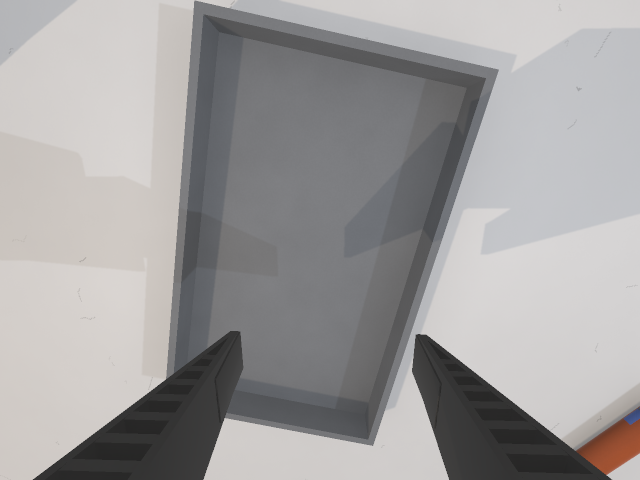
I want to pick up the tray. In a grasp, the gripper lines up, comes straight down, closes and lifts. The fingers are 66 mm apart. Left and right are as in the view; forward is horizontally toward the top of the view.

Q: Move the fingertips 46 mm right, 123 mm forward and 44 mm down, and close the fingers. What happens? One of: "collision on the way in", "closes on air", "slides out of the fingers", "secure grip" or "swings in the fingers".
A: collision on the way in

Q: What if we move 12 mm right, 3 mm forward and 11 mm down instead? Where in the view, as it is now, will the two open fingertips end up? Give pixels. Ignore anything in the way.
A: (276, 326) and (434, 329)

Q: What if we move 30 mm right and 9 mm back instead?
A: (318, 371) and (489, 374)

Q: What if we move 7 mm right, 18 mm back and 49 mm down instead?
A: (280, 323) and (398, 325)

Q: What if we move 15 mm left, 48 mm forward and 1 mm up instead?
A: (186, 229) and (381, 231)

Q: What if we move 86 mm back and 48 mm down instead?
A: (273, 420) and (379, 423)

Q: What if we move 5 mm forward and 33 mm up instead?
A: (206, 409) and (450, 415)

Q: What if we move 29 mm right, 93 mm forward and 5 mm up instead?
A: (313, 79) and (551, 77)

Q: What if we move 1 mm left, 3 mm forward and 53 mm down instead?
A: (266, 286) and (385, 287)
